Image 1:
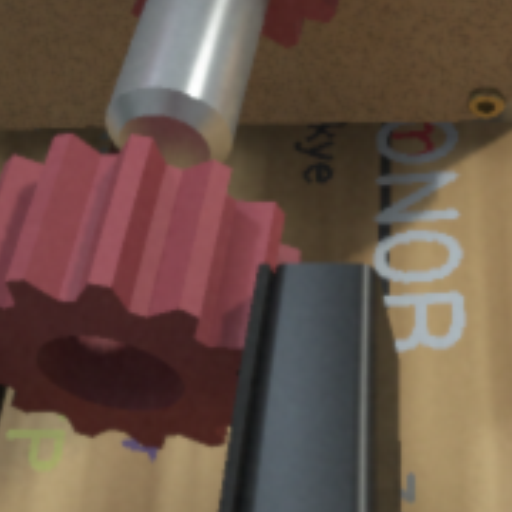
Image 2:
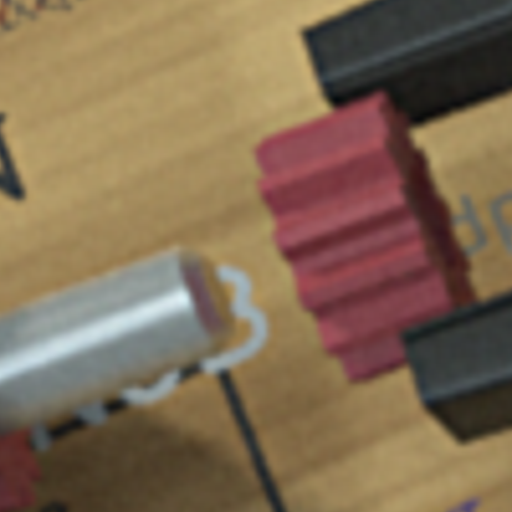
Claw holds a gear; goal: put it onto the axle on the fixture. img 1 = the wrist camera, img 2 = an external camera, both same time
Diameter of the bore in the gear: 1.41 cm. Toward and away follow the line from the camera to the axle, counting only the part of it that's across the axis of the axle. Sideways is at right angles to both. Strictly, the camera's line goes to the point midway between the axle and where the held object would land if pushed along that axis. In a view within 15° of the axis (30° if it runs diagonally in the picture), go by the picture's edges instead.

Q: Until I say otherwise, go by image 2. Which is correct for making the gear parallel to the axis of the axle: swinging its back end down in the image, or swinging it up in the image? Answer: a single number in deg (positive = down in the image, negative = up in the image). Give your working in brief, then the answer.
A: Leading end at (309,262)
10 mm back along its center line: (390,232)
If it were straight, that would be at (390,232)
The difference has a component of 0.0 px down in the image
At about 8.42 px/mm, that's 0.0 / 8.42 = 0.0 mm
Its back end leans asin(0.0 / 10) = 0° that way
Answer: 0
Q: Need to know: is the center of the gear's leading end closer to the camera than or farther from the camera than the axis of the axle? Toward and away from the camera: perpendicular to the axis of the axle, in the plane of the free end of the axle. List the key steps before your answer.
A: Image 2: leading end at (309,262), axle at (218,293)
Image 1: leading end at (143,238), axle at (164,146)
Let g be the gap along the axis, d the offset away from image 2's camera, and s the offset downward in image 2
s ≈ 0.4 mm
In image 2 it looks 10.8 mm out along the axis: 0.98 g + 0.2 d = 10.8
In image 1 it looks 0.4 mm across the axis (right is positive): 0.76 d - 0.65 s = 0.4
Solving: g = 10.8 mm, d = 0.9 mm
Answer: farther
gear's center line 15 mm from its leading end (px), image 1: (110,373)
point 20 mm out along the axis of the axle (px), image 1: (120,313)
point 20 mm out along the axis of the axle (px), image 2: (381,232)
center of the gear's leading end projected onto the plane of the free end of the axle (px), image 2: (221,295)
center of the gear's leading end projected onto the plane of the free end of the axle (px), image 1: (166,152)
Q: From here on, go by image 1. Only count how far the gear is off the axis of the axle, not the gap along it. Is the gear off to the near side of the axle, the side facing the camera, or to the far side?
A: far
